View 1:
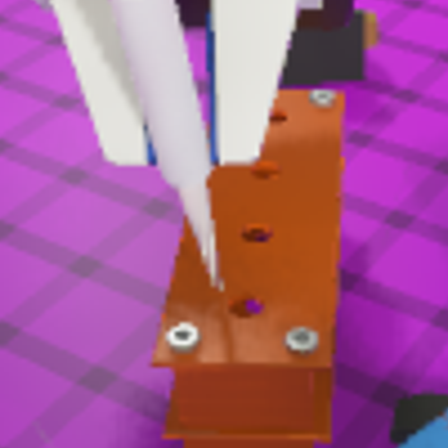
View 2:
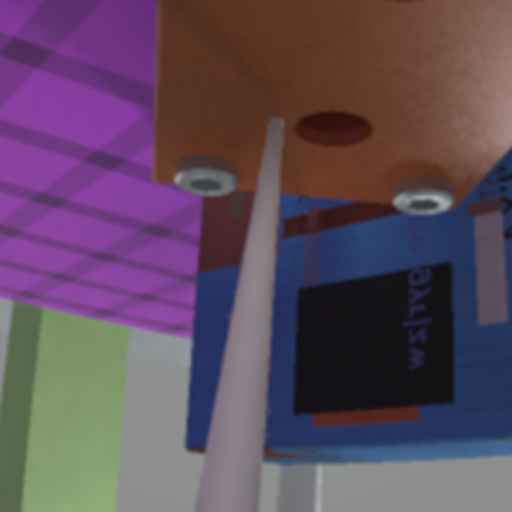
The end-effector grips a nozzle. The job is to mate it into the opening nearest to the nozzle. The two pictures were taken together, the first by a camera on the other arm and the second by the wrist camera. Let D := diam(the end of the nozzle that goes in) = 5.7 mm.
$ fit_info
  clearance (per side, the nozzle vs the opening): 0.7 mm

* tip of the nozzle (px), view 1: [218, 289]
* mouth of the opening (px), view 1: [245, 305]
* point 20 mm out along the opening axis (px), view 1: [239, 223]
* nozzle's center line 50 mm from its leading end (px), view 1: [172, 111]
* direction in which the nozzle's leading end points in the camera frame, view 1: [0.04, 0.54, 0.84]
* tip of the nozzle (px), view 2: [277, 119]
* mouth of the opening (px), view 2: [333, 129]
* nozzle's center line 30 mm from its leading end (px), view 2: [231, 476]
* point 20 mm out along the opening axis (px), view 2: [329, 352]
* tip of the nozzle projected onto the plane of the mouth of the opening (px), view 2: [277, 105]
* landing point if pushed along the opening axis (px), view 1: [219, 294]

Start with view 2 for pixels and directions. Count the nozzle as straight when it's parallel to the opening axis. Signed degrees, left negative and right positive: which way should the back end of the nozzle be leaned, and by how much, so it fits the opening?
+5°

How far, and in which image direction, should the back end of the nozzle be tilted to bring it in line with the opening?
5° to the right

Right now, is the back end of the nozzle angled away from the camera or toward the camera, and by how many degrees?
Away from the camera, 15 degrees

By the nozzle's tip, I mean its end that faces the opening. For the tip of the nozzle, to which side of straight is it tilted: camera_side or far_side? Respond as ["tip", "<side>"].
["tip", "camera_side"]

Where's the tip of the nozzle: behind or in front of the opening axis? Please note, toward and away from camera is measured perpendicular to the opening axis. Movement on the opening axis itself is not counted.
in front

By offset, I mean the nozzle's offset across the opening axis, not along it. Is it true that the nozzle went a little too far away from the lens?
No

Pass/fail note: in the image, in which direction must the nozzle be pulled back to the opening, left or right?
Right

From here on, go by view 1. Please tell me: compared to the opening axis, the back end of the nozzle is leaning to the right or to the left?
left

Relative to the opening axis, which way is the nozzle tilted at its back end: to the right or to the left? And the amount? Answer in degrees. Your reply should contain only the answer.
left, 5 degrees
